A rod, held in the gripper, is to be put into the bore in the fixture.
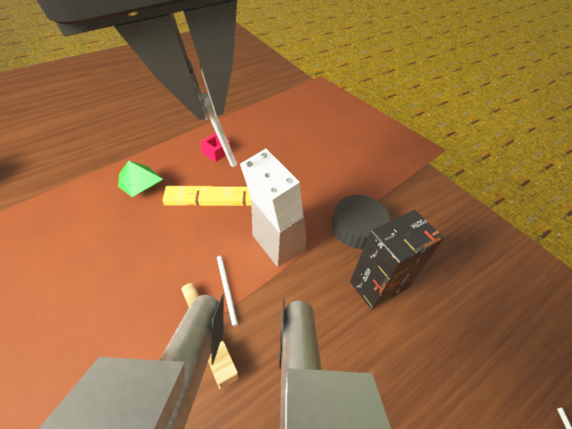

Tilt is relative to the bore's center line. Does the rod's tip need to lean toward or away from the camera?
It needs to lean toward the camera.
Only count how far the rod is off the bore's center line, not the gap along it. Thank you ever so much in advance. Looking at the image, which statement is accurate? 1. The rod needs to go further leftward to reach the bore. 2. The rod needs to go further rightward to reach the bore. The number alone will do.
2
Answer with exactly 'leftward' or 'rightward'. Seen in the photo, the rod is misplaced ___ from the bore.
leftward
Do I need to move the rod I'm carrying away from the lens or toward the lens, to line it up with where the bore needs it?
I need to move it toward the lens.
